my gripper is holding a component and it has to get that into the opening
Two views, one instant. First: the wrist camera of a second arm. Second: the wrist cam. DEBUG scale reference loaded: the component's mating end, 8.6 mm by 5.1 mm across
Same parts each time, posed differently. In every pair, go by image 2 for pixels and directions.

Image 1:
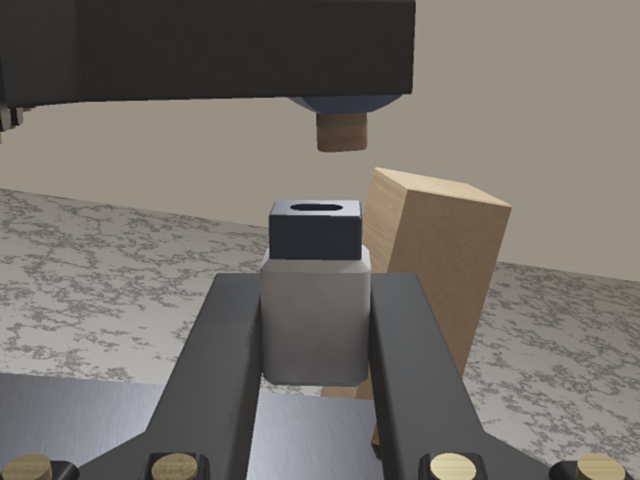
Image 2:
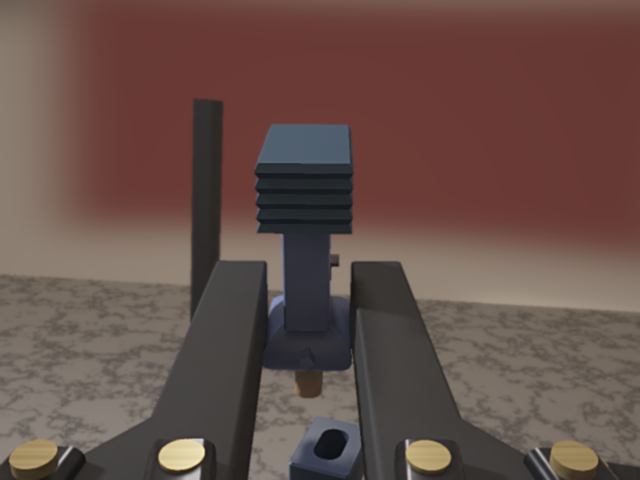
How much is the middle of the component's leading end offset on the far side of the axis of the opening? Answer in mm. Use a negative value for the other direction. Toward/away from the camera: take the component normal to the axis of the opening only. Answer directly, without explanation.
5.8
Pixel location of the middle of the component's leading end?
(309, 385)
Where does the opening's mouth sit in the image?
(331, 443)
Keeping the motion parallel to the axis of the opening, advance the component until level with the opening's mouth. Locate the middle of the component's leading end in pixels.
(309, 423)
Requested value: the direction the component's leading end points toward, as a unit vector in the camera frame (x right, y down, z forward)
[0.00, 0.91, 0.40]

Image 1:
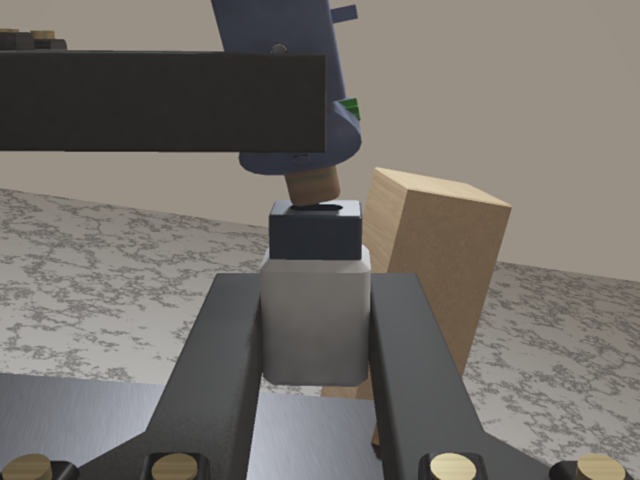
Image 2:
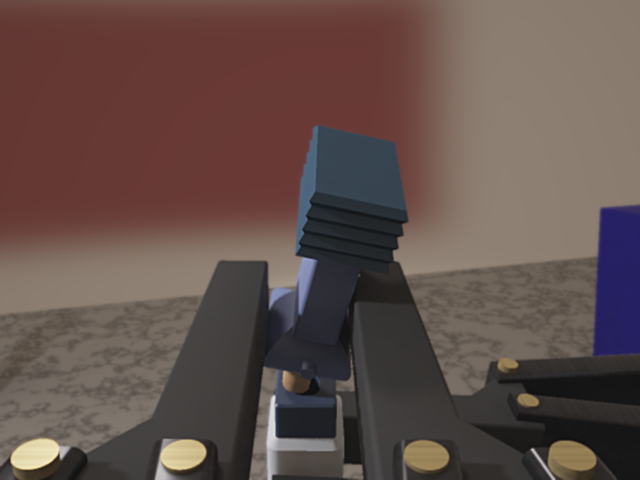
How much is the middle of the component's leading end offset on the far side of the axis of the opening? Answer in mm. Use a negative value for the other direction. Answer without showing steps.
-0.1
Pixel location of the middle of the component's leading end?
(295, 377)
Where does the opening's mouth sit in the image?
(306, 381)
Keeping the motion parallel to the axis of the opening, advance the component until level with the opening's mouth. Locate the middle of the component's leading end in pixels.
(295, 382)
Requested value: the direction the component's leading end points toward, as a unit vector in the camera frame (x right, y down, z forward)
[-0.23, 0.81, 0.54]

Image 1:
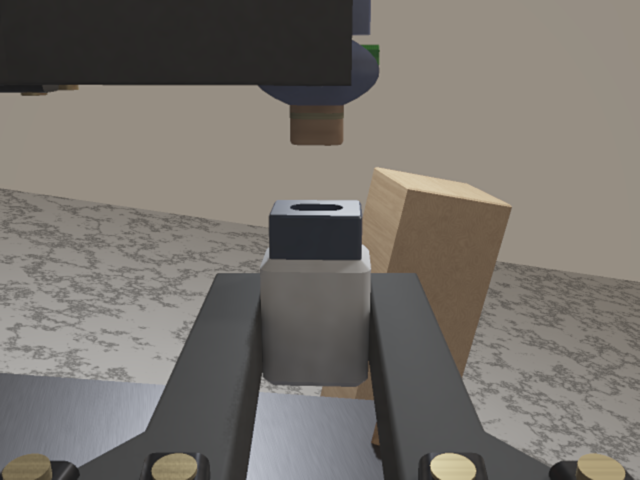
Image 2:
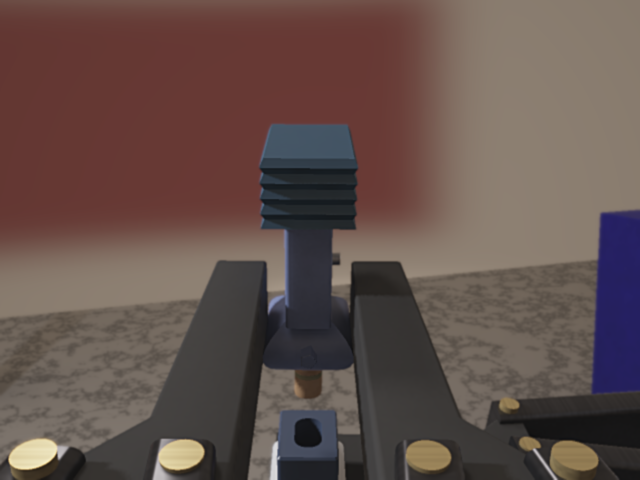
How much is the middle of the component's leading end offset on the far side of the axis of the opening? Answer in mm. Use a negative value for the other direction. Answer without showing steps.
0.0
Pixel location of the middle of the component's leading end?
(308, 385)
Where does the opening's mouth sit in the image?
(308, 432)
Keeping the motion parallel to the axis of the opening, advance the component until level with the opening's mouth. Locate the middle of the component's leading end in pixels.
(308, 432)
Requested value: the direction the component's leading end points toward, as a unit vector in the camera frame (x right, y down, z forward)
[-0.01, 0.93, 0.38]

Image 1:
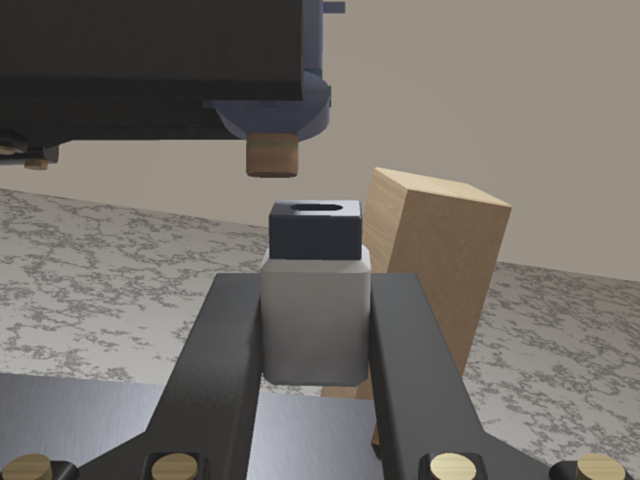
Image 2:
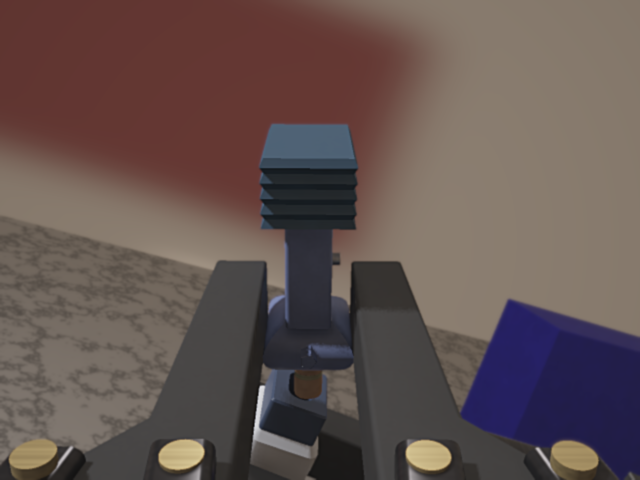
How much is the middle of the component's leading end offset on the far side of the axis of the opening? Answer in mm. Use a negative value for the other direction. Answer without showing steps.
-7.3
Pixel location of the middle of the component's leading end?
(308, 385)
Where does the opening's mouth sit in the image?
(301, 386)
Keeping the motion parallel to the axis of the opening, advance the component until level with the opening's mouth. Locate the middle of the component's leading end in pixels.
(298, 407)
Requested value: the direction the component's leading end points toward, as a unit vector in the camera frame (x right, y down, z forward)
[-0.01, 0.93, 0.38]
